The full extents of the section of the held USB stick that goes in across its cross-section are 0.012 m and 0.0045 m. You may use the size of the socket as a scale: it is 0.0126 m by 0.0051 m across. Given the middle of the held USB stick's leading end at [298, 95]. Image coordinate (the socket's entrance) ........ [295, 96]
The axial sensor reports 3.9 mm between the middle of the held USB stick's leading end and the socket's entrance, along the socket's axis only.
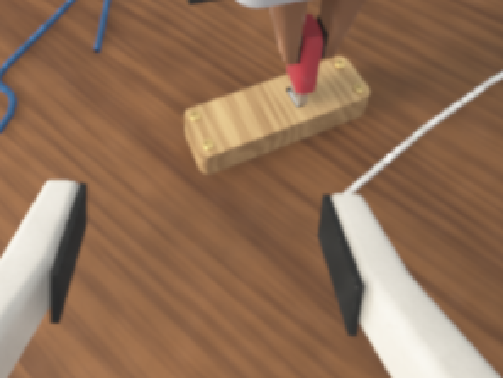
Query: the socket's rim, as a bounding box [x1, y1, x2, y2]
[284, 85, 306, 108]
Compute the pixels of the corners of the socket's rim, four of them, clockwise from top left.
[284, 88], [293, 85], [306, 105], [296, 108]
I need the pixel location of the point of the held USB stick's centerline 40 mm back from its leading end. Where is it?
[306, 40]
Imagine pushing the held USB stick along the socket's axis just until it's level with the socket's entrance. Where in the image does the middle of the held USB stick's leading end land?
[297, 99]
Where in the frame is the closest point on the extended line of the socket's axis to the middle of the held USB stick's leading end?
[296, 92]
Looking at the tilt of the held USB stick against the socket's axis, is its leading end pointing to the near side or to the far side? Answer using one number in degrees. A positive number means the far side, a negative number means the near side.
-1
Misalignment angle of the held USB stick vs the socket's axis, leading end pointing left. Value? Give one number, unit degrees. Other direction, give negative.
0
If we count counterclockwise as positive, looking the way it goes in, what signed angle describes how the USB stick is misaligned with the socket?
-9°
